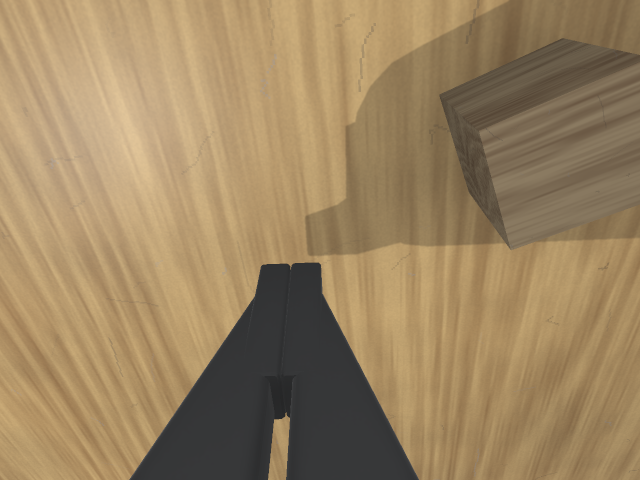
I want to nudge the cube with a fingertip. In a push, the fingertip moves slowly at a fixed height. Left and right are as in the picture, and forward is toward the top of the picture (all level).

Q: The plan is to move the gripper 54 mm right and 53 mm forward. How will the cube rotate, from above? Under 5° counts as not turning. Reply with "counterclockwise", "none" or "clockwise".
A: clockwise

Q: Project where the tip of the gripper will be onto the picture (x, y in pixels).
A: (550, 73)

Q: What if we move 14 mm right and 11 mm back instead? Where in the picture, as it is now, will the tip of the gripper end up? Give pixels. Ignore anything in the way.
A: (344, 315)

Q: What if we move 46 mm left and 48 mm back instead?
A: (160, 399)

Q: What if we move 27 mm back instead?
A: (295, 354)

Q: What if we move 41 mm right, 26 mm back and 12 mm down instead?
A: (423, 322)
